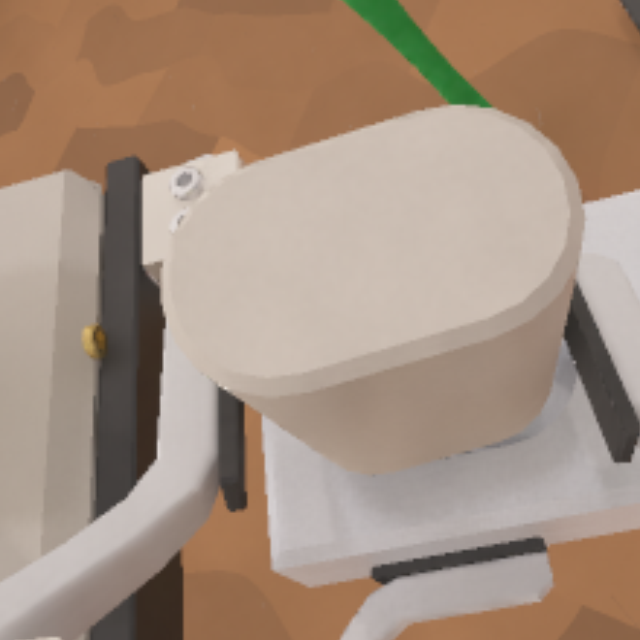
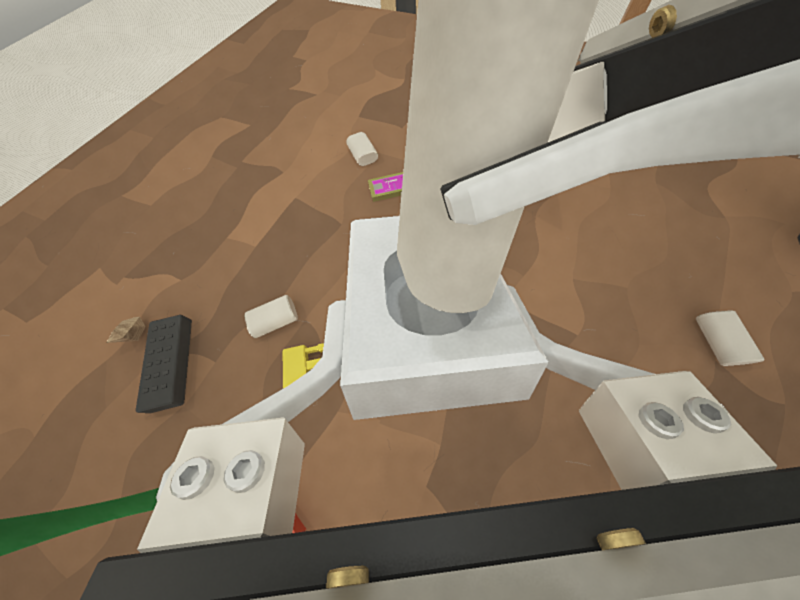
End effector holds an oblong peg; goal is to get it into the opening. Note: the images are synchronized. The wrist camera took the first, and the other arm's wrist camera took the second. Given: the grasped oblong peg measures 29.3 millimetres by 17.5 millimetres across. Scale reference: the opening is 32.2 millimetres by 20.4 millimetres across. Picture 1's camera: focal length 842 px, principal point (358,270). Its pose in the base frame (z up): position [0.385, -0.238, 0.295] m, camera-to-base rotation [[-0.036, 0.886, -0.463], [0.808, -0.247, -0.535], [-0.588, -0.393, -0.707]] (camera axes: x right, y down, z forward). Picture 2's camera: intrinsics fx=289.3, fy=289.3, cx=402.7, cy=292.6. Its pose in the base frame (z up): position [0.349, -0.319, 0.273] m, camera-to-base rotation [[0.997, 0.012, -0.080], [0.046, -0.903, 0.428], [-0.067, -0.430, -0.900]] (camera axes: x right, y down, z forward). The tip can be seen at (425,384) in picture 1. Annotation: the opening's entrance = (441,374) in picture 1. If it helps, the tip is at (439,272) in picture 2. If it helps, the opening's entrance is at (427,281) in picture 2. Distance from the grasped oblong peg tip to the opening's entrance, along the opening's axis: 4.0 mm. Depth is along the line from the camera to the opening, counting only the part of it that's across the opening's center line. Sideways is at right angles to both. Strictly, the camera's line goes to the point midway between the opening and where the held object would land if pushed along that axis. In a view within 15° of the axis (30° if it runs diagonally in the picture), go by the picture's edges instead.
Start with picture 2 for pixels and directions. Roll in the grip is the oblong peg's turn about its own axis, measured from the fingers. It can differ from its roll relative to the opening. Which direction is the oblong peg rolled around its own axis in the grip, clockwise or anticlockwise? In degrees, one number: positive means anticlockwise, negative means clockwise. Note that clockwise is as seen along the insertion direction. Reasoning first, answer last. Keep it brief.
Across its tip, its midline runs from (406,273) to (471,270)
Square in the fingers, that would run from (405,270) to (473,273)
So it's rolled about 7° anticlockwise
Answer: 7
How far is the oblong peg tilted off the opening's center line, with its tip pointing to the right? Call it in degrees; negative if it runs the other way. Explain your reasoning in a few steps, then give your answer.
Tip at (439,272)
30 mm back along its center line: (471,116)
If it were straight, that would be at (447,119)
The difference has a component of 24.8 px to the right
At about 6.5 px/mm, that's 24.8 / 6.5 = 3.8 mm
Its back end leans asin(3.8 / 30) = 7° that way, so its tip points to the left
Answer: -7
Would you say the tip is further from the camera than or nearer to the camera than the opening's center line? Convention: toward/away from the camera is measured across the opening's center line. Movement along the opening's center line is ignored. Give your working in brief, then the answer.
Picture 2: tip at (439,272), opening at (427,281)
Picture 1: tip at (425,384), opening at (441,374)
Let g be the gap along the axis, d the offset away from picture 2's camera, and s the offset to the right in picture 2
s ≈ 2.7 mm
In picture 2 it looks 2.2 mm out along the axis: 0.75 g + 0.66 d - 0.02 s = 2.2
In picture 1 it looks -2.2 mm across the axis (right is positive): 0.9 d - 0.43 s = -2.2
Solving: g = 4.0 mm, d = -1.2 mm
Answer: nearer
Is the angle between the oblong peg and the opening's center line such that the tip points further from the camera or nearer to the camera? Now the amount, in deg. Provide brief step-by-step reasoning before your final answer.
If it were straight, the oblong peg would be seen about 51° from end-on
It's seen about 57° from end-on
Its back end leans 57 - 51 = 6° further from the camera, so its tip points nearer to the camera
Answer: nearer, 6 degrees
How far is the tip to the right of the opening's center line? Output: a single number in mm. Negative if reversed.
2.7
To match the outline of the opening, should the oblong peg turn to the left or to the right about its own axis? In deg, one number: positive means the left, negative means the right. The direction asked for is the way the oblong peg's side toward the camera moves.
6
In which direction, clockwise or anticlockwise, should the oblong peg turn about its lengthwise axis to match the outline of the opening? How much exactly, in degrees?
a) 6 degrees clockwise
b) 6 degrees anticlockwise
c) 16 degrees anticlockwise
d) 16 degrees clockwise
a
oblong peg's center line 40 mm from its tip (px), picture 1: (373,261)
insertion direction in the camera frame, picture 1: [0.26, 0.46, 0.85]
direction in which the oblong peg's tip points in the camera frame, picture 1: [0.17, 0.34, 0.92]
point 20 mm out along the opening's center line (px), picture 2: (428,202)
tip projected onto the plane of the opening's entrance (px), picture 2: (439,285)
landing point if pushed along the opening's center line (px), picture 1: (431,395)
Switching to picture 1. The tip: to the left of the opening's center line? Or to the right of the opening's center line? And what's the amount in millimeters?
left, 2.2 mm
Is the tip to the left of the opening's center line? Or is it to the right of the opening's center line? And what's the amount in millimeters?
left, 2.2 mm
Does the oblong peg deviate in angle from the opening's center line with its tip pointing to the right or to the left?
left
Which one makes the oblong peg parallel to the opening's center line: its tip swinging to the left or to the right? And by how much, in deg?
right, 2 degrees
